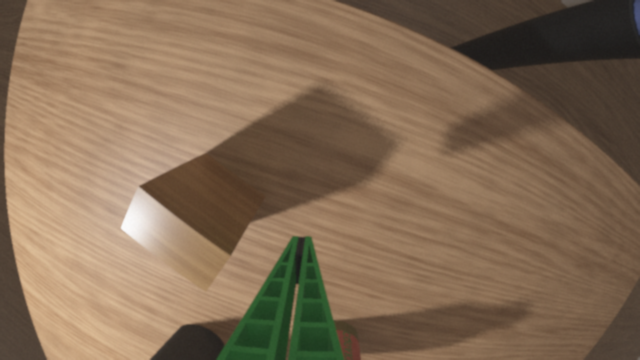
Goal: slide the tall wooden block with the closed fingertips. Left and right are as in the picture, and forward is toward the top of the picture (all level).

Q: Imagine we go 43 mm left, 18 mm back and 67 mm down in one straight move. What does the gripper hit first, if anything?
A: The tall wooden block
